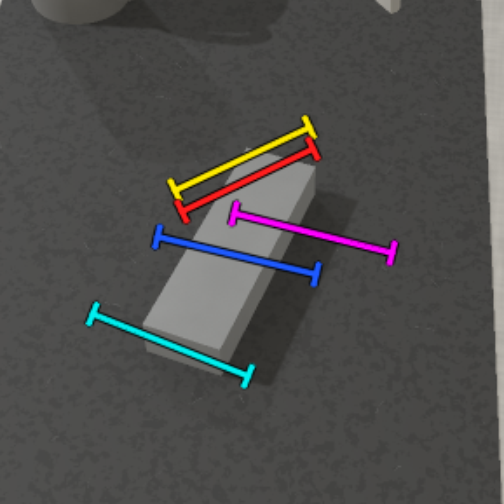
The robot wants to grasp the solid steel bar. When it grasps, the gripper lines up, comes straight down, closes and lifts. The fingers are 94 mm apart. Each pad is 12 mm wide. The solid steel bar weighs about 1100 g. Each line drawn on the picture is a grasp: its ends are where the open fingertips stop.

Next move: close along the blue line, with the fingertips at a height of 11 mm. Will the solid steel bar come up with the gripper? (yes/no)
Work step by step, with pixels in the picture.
Open fingertips: [157, 236] and [316, 274]
Way in: clear.
The fingers overlap it by 13 mm from their tips.
Width at the pads: 44 mm
Once gripped, the pads press on it about 5° from head-on.
Weight: about 1100 g
Center of mass: [234, 254], 1 mm horizontally from the middle of where it's gripped
The pads can hold that.
Answer: yes
